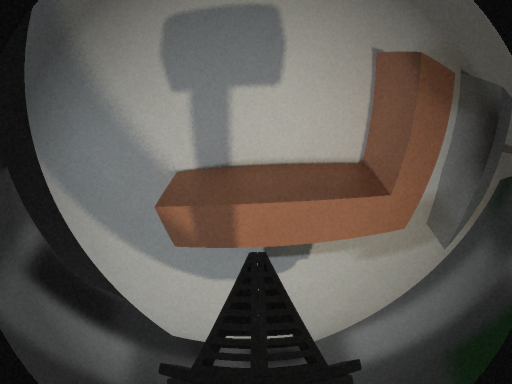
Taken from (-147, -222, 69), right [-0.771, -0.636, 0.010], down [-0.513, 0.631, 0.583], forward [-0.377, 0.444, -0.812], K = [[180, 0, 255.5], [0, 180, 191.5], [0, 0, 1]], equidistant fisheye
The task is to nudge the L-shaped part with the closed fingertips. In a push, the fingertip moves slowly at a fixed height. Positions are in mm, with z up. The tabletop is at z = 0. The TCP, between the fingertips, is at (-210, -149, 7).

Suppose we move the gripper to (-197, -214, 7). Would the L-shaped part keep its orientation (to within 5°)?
Yes.

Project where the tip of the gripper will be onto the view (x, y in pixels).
(330, 178)

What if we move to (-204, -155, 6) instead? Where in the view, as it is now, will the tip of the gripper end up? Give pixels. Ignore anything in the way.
(256, 250)

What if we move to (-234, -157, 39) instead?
(299, 309)
